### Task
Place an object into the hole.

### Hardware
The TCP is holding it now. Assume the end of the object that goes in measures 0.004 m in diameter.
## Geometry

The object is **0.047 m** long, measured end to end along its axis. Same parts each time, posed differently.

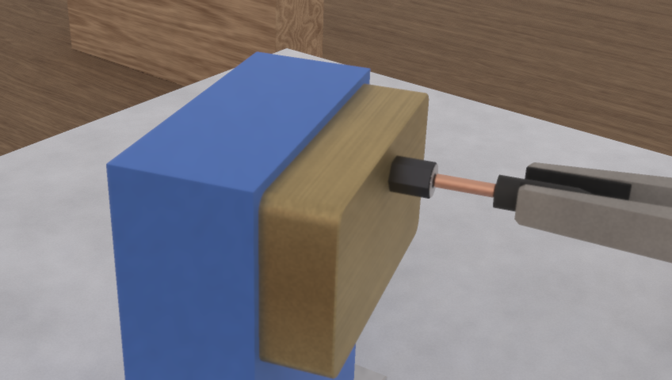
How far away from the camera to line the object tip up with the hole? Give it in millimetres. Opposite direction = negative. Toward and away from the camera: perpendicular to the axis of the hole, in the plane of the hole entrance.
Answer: 0
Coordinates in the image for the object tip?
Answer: (434, 180)
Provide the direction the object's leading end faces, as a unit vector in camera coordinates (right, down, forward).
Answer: [-0.95, -0.18, 0.27]

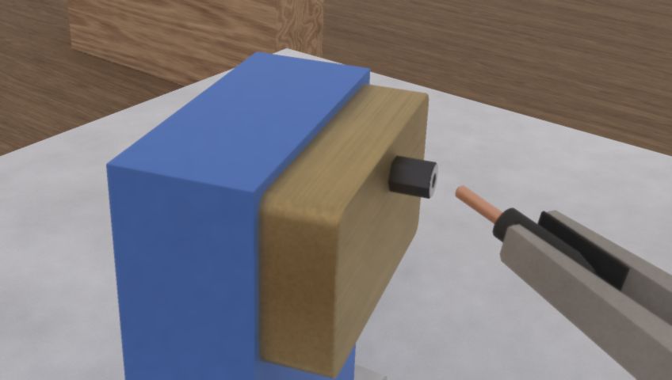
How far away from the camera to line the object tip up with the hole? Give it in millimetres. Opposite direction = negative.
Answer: -1
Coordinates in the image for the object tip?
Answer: (458, 190)
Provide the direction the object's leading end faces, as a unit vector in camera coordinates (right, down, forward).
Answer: [-0.62, -0.49, 0.61]
